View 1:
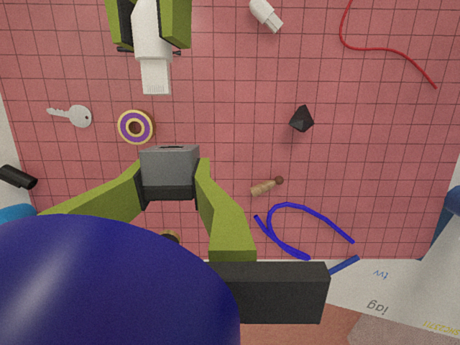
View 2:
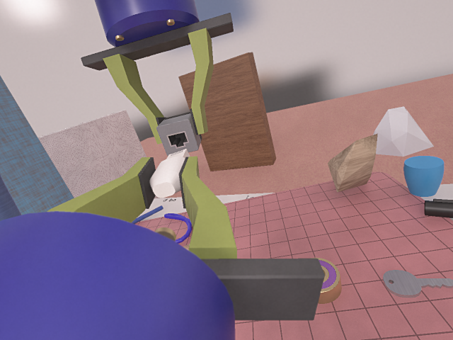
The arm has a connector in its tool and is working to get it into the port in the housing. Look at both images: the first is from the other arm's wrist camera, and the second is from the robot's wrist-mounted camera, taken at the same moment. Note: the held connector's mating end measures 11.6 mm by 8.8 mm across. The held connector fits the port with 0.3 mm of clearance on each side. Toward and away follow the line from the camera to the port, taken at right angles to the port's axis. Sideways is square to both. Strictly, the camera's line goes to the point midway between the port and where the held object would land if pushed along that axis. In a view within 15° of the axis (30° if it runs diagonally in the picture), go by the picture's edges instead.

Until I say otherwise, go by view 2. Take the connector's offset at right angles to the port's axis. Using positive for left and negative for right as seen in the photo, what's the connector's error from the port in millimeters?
-6 mm
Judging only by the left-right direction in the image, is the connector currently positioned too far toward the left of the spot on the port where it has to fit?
No
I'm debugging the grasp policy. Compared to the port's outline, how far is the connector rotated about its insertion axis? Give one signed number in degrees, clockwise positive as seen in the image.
-6°
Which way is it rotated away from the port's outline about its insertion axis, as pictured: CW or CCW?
CCW
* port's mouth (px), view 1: [171, 147]
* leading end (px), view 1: [157, 94]
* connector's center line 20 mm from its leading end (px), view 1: [153, 49]
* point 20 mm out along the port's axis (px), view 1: [168, 104]
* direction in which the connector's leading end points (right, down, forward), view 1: [0.02, 0.97, 0.23]
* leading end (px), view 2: [180, 156]
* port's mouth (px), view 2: [177, 138]
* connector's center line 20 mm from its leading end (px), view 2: [172, 171]
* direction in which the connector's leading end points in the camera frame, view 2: [0.02, -0.46, 0.89]
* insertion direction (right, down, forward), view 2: [0.02, -0.46, 0.89]
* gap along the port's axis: 25 mm
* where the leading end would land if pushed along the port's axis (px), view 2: [186, 141]
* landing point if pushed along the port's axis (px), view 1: [162, 146]
